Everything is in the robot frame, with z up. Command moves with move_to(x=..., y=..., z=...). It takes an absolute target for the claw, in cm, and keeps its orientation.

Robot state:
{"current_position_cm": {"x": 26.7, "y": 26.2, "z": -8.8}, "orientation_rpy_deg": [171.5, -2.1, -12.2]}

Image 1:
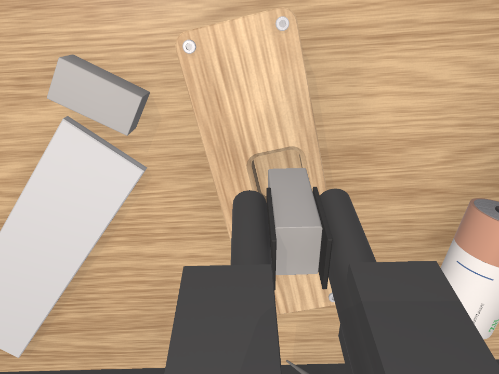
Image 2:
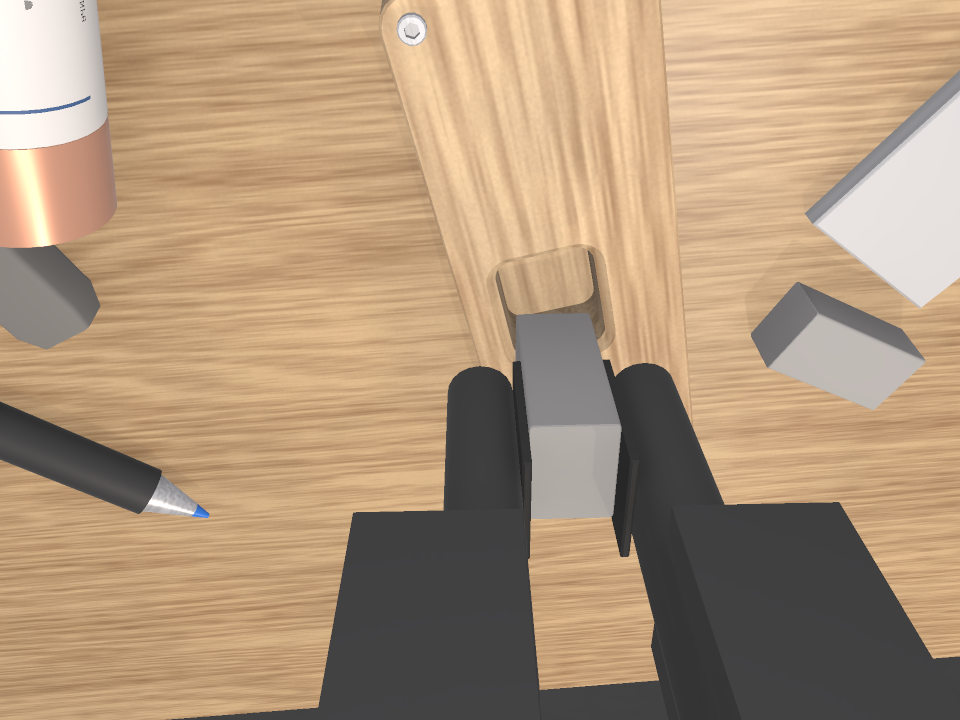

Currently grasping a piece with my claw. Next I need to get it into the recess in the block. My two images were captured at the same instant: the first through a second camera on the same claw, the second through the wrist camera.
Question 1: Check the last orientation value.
[171.5, -2.1, -12.2]
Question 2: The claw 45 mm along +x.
move_to(x=31.2, y=26.2, z=-8.8)
